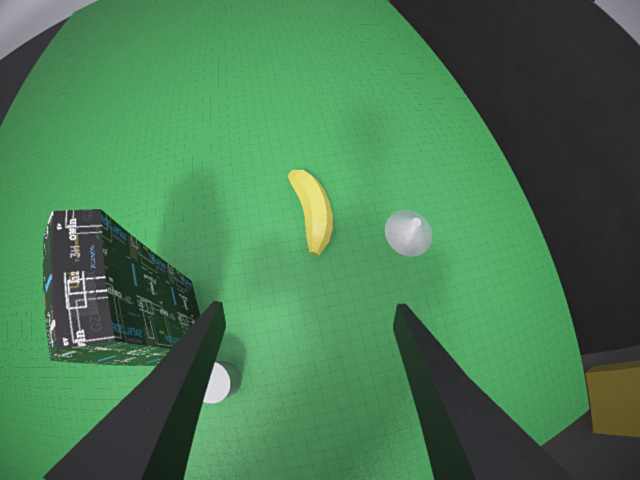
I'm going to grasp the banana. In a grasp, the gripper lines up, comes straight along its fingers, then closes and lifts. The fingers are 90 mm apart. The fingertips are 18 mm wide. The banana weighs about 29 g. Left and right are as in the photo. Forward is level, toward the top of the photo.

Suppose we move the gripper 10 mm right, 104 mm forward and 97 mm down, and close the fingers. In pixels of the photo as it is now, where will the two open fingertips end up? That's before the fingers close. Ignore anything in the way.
[273, 217] and [369, 218]

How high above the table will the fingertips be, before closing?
12 mm

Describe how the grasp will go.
It's held firmly, and lifts cleanly.

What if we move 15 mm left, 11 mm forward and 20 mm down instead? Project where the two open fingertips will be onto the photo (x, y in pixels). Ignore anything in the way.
[210, 299] and [359, 302]
